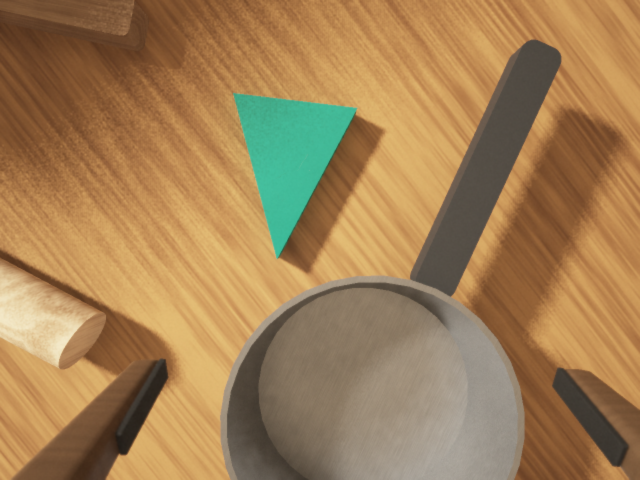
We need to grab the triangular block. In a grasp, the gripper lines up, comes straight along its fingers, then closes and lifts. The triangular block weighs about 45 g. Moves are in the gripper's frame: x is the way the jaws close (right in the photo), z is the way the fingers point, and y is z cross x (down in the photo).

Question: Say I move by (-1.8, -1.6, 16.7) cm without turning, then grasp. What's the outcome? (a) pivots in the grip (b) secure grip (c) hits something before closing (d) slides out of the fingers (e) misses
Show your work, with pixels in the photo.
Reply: Open fingertips: (236, 164) and (382, 167)
Their height above the table: 0.5 cm
Way in: clear.
The fingers overlap it by 1.0 cm from their tips.
Width at the pads: 4.5 cm
Once gripped, the pads press on it about 20° from head-on.
Weight: about 45 g
Center of mass: (289, 156)
The pads can hold that.
Answer: b
